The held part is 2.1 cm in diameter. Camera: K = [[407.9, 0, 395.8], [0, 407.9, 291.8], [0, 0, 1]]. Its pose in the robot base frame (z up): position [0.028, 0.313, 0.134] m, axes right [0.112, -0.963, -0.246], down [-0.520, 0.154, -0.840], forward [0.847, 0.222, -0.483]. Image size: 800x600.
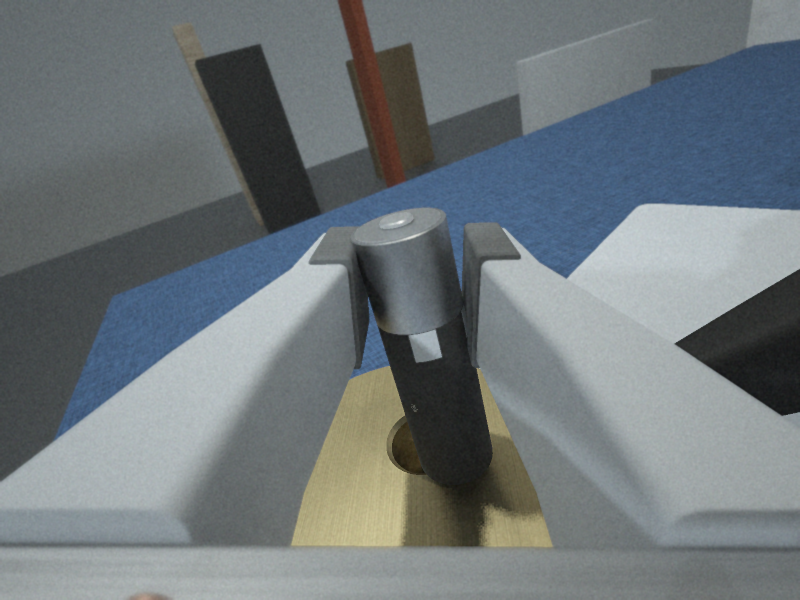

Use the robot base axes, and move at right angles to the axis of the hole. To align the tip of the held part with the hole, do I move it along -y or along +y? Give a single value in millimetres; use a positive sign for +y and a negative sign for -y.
9.3
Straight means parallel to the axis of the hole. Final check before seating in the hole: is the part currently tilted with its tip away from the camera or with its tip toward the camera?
It is tilted with its tip 3.3° toward the camera.
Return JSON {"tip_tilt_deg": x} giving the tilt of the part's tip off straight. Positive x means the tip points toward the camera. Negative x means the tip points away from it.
{"tip_tilt_deg": 3.3}
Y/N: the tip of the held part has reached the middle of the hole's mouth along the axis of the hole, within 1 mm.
yes
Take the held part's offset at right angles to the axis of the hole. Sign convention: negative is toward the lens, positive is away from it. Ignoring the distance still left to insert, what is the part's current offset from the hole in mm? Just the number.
-8.9
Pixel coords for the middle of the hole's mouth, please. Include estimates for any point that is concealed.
[425, 438]
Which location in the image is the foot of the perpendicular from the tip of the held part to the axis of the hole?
[425, 436]
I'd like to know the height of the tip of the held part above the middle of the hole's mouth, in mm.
0.7 mm
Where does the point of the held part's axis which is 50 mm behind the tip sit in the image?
[417, 304]
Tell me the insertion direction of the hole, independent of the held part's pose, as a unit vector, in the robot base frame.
[0.00, 0.00, -1.00]
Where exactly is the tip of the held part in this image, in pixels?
[455, 453]
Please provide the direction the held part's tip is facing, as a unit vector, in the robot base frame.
[-0.06, 0.00, -1.00]
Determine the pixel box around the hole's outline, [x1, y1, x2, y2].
[390, 410, 461, 470]
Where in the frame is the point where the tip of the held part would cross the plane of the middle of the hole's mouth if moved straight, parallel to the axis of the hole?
[456, 455]
